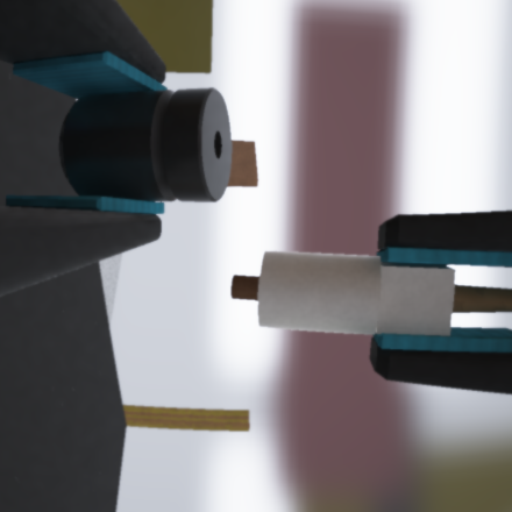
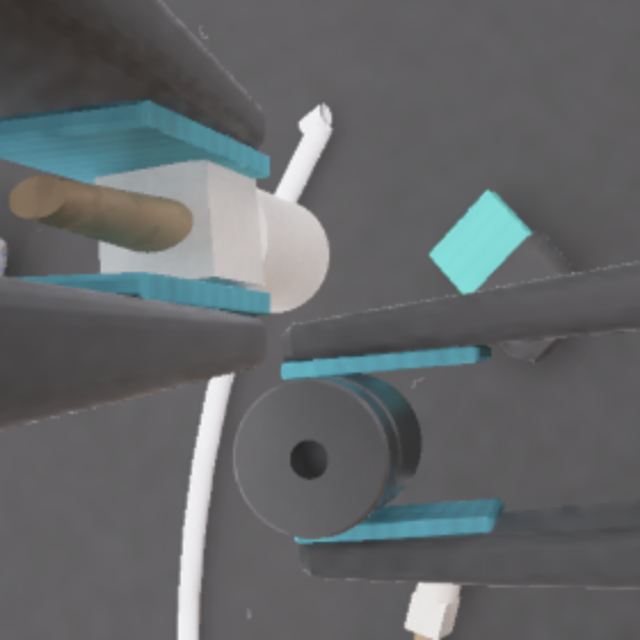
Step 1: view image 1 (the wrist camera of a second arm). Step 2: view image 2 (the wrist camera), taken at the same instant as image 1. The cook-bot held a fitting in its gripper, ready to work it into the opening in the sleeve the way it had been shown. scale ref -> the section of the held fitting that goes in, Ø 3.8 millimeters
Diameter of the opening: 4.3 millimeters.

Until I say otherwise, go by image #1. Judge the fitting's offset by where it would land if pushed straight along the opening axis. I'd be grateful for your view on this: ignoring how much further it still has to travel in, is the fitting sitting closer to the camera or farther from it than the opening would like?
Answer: closer
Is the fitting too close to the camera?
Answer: Yes.
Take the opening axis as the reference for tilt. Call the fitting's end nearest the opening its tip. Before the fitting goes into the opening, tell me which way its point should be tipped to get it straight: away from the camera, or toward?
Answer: Away
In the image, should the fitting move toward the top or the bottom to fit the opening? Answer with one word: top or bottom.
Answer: top
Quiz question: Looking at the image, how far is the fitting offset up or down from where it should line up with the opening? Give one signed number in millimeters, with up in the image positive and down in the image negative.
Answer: -21 mm
